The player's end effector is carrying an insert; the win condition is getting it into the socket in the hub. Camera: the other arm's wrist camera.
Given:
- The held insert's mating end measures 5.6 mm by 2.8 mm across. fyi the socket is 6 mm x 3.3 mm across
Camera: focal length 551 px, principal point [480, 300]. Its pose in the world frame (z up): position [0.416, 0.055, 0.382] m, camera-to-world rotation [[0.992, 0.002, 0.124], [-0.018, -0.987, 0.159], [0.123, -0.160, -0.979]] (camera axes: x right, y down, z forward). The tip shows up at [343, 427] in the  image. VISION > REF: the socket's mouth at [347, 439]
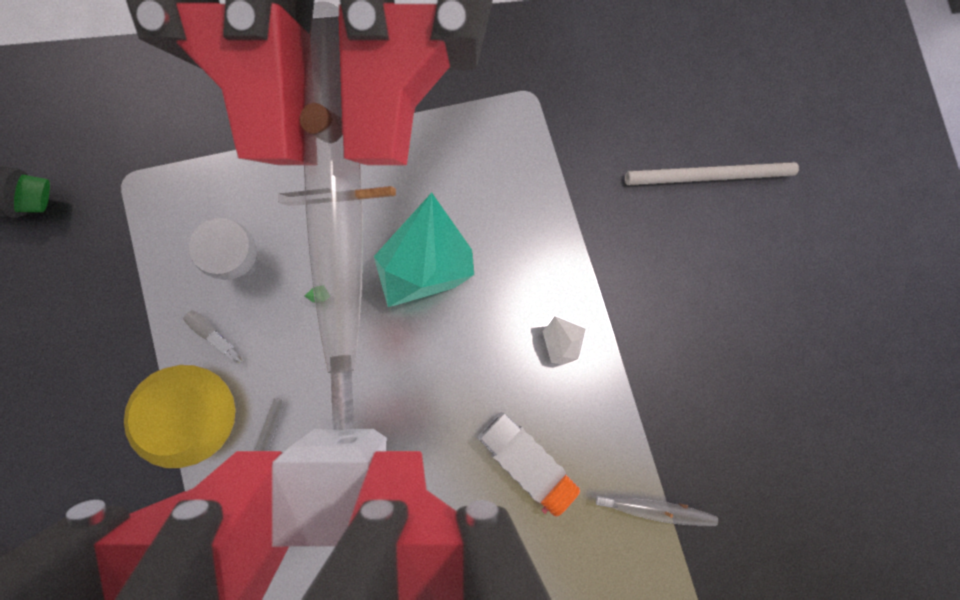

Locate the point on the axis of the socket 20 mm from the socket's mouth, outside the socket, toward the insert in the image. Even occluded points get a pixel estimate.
[347, 333]
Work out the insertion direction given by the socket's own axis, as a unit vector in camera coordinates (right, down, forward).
[0.00, 1.00, -0.02]
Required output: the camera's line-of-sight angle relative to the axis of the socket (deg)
77 degrees
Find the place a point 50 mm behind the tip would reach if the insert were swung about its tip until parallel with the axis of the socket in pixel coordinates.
[344, 177]
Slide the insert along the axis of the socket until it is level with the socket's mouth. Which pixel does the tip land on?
[343, 433]
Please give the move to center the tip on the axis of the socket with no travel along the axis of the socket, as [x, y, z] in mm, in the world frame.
[1.3, -0.8, 5.6]
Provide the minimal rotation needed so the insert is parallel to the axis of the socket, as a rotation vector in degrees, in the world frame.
[0, 0, -3]
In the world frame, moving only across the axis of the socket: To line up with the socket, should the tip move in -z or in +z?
+z
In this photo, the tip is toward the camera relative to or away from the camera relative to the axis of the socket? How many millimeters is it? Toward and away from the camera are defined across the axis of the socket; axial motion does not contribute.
away, 5.8 mm
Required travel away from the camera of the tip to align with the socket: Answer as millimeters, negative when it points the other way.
-5.8
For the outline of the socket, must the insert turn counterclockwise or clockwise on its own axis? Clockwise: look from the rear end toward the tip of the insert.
counterclockwise
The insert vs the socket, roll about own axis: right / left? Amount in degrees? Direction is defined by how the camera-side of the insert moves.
left, 14 degrees
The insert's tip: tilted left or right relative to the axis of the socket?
right
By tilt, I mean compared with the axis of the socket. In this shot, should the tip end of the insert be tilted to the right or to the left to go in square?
It should be tilted to the left.
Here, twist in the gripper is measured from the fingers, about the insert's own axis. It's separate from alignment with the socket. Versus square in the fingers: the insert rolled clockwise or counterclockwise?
clockwise
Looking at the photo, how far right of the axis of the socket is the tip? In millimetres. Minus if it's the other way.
-0.7
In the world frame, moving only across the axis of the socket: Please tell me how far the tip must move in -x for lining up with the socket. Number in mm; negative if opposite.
-1.3
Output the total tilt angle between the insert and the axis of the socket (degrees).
3 degrees
